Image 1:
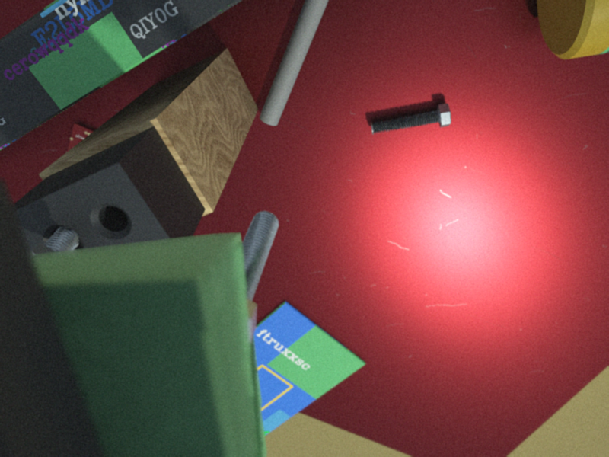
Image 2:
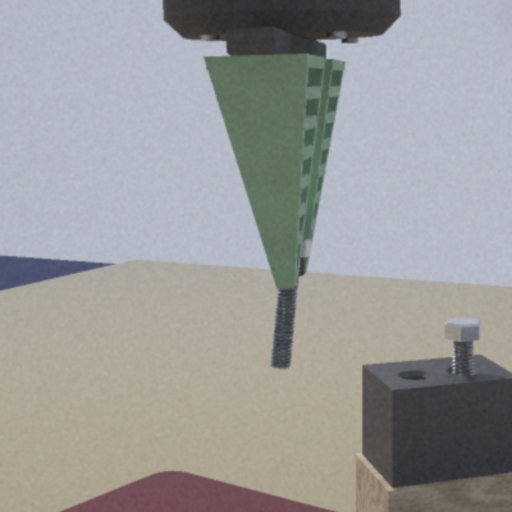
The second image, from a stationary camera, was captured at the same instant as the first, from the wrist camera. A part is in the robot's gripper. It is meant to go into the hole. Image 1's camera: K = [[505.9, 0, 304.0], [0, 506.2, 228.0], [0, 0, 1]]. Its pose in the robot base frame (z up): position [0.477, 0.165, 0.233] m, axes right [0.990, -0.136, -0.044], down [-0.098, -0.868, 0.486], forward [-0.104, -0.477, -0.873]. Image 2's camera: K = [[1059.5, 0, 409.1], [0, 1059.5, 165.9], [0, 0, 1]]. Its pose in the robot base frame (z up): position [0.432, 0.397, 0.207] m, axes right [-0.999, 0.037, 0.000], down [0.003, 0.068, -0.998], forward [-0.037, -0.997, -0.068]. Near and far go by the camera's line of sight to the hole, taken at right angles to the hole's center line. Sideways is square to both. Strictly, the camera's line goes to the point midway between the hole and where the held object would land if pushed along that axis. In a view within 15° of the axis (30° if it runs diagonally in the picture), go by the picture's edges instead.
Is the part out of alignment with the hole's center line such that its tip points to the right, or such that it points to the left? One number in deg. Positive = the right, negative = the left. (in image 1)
3
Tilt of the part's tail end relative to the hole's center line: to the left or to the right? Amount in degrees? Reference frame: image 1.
Left, 3°
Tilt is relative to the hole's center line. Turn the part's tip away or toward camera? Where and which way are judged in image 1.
away
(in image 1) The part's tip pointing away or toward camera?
toward
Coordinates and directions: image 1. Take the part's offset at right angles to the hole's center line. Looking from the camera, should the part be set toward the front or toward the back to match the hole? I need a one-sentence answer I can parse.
It should be set toward the back.
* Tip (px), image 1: [266, 221]
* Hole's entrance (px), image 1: [111, 221]
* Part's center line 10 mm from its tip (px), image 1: [256, 246]
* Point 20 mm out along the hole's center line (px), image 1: [73, 269]
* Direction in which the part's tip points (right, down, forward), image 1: [0.14, -0.52, 0.84]
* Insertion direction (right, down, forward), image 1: [0.04, -0.49, 0.87]
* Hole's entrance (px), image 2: [415, 375]
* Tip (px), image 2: [280, 366]
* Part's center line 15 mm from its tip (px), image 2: [285, 312]
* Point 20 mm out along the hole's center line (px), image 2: [415, 301]
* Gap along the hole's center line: 1.8 mm
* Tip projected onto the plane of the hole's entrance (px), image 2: [280, 373]
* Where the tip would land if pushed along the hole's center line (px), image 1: [266, 217]
